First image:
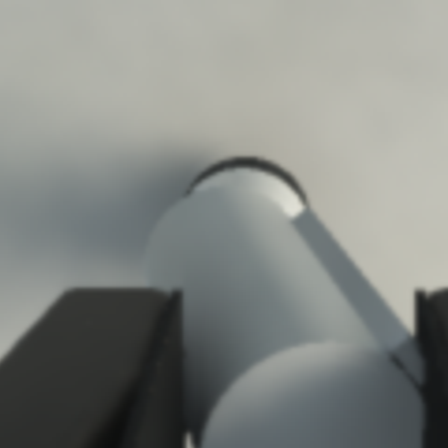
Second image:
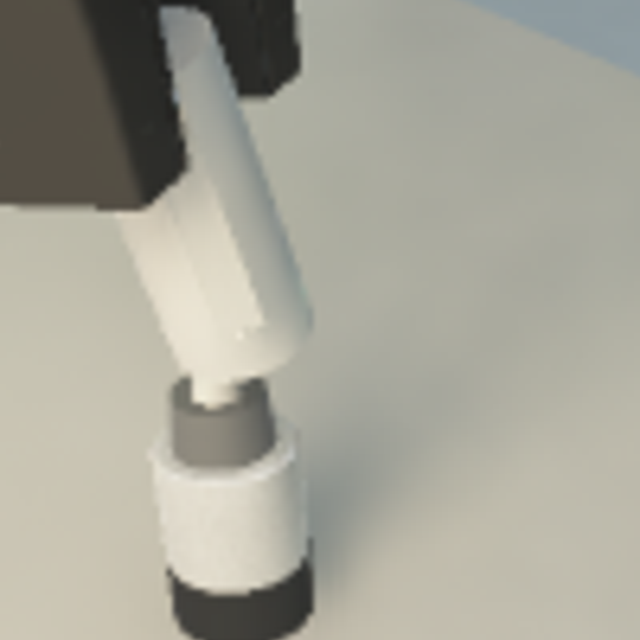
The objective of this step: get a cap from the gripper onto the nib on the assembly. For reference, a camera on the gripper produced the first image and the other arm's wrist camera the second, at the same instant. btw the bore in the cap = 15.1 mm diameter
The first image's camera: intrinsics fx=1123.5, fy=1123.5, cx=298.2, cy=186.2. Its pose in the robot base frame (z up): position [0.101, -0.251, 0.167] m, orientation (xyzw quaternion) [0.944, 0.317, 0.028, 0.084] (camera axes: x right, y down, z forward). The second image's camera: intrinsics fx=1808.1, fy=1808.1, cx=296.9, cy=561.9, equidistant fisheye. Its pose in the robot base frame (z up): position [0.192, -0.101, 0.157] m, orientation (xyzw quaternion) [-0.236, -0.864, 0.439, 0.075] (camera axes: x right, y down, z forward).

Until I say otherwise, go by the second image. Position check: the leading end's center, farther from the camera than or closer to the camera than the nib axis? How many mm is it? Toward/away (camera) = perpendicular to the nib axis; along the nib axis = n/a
2.0 mm closer

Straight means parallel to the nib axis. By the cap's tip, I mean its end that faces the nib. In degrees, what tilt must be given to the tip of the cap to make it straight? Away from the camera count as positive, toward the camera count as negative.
-8°

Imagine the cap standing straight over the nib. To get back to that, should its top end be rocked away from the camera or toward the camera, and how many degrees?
Away from the camera, 8 degrees.

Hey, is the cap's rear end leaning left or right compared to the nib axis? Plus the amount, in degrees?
12° left
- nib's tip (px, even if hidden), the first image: (229, 292)
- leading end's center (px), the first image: (224, 261)
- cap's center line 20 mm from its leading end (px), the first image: (258, 333)
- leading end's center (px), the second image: (244, 334)
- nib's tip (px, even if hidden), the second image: (214, 356)
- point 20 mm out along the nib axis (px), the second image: (197, 215)
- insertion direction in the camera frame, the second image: [0.08, 0.79, 0.60]
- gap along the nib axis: 3.8 mm
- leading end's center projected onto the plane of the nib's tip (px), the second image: (247, 360)
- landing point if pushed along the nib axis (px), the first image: (226, 254)

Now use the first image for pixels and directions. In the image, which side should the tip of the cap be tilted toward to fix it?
Right
